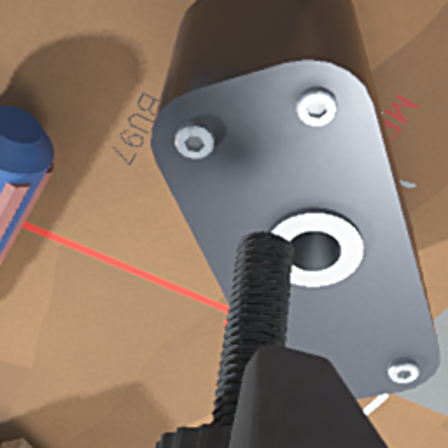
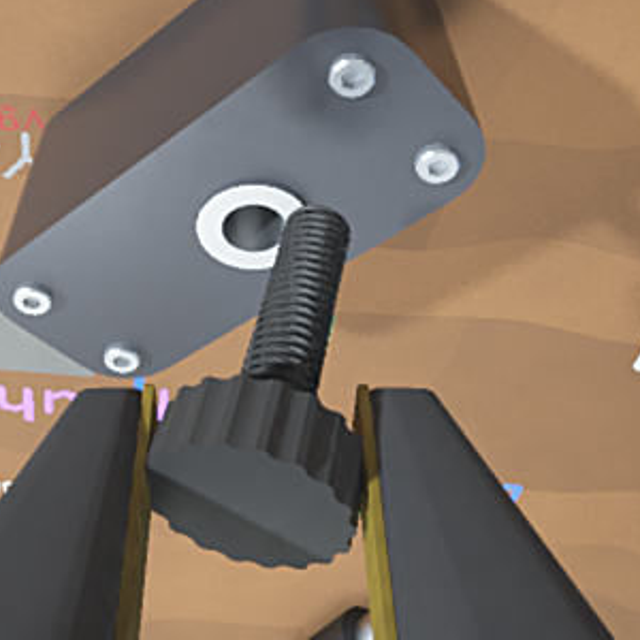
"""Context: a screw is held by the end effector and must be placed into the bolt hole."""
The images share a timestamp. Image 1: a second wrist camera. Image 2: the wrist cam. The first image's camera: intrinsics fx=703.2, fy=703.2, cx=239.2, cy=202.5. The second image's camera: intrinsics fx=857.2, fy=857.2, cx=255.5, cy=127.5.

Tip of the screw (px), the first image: (266, 247)
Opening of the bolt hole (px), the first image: (313, 251)
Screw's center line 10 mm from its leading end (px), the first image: (255, 333)
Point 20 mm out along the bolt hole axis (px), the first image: (320, 389)
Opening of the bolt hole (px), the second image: (254, 228)
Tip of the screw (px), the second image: (318, 228)
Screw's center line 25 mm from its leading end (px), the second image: (252, 484)
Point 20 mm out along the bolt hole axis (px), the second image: (253, 392)
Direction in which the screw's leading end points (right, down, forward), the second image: [0.23, -0.59, 0.77]
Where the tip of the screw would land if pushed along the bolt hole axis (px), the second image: (313, 164)
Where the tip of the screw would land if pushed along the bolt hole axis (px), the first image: (267, 194)
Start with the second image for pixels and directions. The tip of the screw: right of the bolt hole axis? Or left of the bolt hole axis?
Right
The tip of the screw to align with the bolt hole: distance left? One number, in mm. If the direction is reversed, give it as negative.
6.2
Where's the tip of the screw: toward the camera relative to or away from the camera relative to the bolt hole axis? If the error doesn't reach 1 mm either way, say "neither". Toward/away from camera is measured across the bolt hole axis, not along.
Toward
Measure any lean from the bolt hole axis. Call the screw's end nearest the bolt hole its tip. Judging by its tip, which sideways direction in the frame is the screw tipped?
Right
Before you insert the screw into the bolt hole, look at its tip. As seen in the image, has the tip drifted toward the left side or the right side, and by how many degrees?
The right side, 13.4 degrees
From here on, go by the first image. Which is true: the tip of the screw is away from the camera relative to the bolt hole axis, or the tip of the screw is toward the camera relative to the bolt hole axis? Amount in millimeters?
Toward, 8.8 mm
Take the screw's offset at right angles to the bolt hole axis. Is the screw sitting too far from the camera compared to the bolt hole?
No
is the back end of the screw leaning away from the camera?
yes
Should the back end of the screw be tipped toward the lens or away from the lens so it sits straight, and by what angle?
Toward the lens, 12.4°
